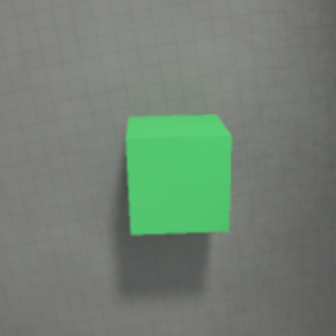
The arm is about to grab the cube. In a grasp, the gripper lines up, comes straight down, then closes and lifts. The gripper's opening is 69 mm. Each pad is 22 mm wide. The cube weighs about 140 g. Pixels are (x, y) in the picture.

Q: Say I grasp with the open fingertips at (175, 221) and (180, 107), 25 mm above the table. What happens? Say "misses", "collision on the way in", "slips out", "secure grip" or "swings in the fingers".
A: secure grip
